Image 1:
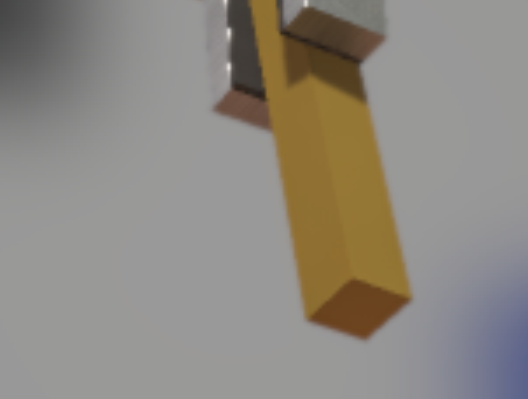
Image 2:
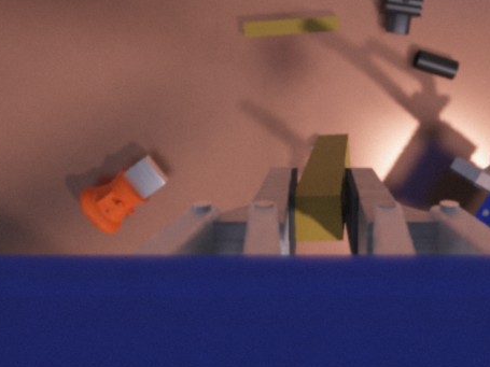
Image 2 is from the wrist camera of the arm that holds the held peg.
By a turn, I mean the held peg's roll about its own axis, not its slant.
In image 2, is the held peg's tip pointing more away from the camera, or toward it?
away
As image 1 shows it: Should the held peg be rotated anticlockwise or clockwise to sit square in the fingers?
anticlockwise
